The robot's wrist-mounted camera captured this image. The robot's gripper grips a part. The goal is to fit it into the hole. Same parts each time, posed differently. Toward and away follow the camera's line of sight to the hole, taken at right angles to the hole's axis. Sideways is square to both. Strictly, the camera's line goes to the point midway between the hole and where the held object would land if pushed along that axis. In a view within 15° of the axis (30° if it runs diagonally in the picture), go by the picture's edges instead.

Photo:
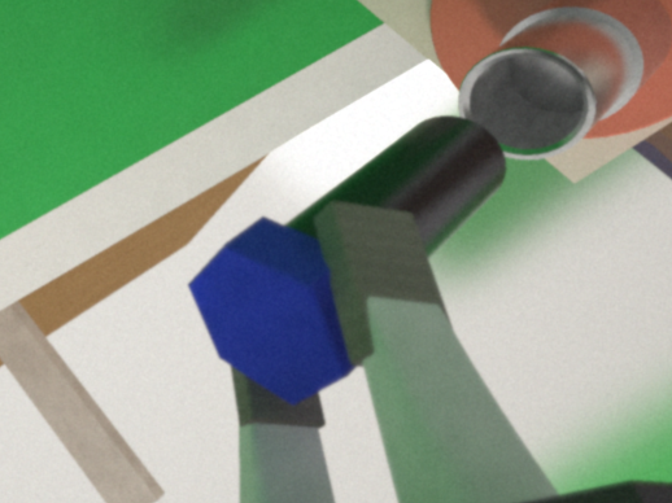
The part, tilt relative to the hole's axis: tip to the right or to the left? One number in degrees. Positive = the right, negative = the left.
0
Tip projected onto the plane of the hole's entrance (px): [516, 104]
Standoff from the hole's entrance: 39 mm

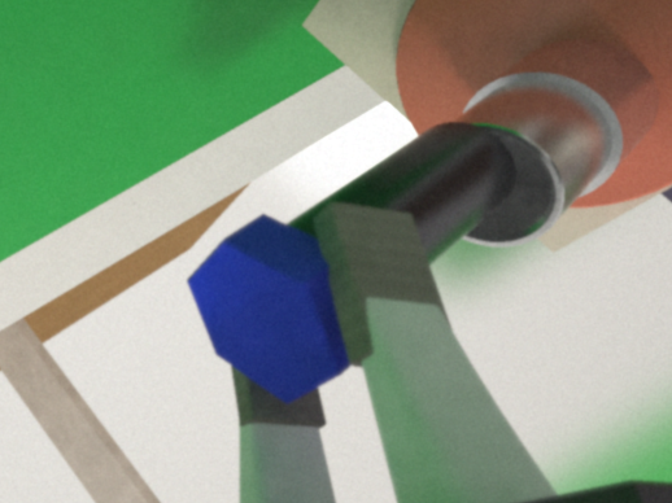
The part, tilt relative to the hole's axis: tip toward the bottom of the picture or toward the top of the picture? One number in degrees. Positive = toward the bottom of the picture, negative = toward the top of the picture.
2
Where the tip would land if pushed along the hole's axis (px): [461, 167]
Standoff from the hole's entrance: 1 mm

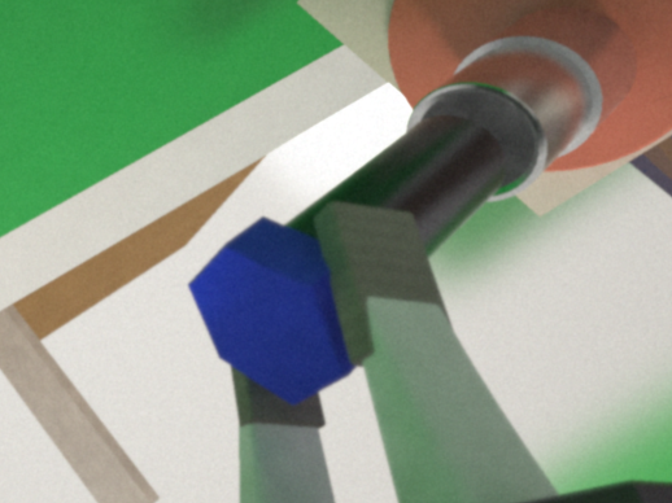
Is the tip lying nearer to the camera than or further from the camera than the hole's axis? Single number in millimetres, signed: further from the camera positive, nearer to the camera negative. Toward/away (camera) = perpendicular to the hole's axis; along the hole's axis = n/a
0
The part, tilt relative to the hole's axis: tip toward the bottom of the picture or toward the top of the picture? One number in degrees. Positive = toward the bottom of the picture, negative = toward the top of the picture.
0
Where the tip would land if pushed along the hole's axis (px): [470, 144]
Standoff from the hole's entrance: 11 mm

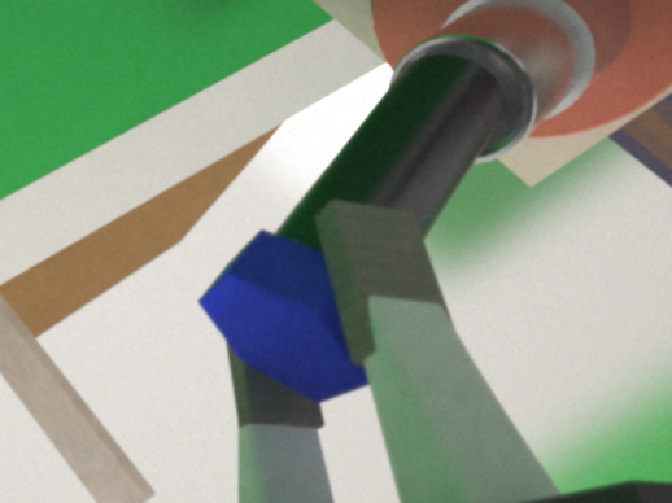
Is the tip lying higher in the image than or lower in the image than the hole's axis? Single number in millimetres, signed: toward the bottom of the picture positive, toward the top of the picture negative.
-2
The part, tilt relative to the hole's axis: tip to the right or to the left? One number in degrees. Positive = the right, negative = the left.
-6
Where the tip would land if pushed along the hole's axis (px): [453, 93]
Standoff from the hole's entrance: 3 mm

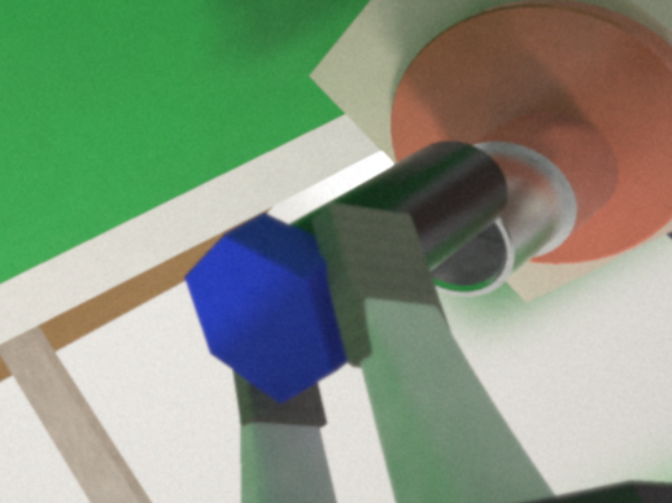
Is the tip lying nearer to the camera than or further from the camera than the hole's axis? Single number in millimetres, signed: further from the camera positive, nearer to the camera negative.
-18
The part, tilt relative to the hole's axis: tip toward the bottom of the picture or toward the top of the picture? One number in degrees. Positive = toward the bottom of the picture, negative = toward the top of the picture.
0
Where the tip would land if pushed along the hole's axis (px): [471, 175]
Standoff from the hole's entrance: 8 mm

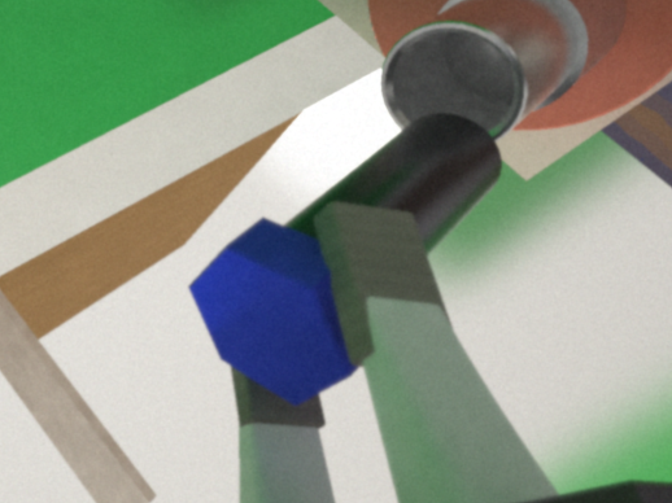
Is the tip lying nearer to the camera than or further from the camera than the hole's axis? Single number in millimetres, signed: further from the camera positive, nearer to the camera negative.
11
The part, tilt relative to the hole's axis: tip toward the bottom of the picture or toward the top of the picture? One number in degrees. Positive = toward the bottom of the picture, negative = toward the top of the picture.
-1
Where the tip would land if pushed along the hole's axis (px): [449, 155]
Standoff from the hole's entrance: 2 mm

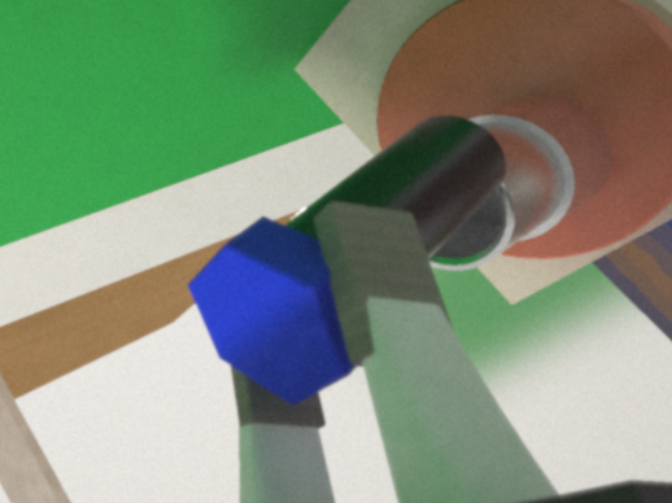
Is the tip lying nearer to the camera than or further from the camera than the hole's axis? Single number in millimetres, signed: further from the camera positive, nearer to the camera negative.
-10
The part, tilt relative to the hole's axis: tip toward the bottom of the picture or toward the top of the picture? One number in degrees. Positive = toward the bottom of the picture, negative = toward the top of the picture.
-8
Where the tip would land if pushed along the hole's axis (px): [454, 159]
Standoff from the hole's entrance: 2 mm

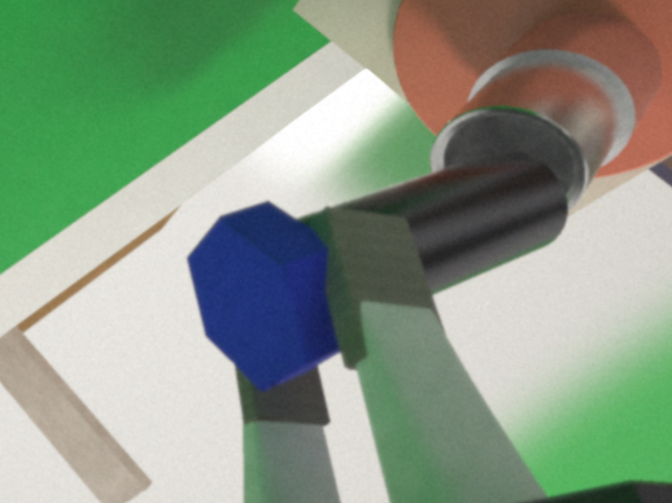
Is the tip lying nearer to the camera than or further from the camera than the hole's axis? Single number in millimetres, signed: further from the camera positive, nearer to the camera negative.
1
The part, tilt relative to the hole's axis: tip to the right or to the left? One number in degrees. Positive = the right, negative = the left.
19
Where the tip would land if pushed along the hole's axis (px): [522, 184]
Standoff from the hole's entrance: 8 mm
